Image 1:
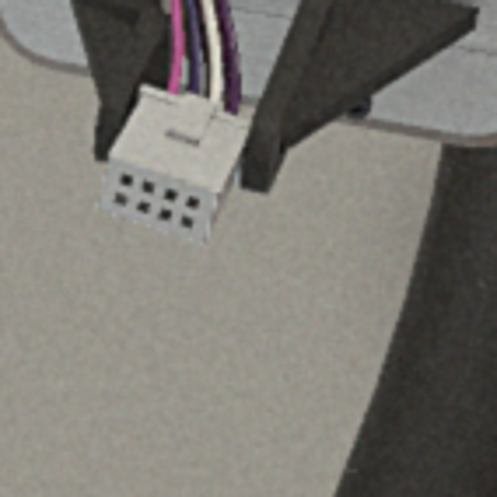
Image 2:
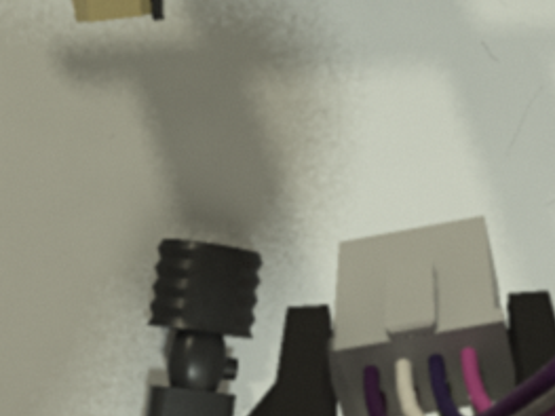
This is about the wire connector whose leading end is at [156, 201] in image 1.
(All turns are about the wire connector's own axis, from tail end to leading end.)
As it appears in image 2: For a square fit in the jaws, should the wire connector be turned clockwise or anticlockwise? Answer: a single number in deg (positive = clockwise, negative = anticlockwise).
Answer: 8.5
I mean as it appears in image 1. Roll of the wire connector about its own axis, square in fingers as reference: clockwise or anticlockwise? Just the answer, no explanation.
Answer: clockwise
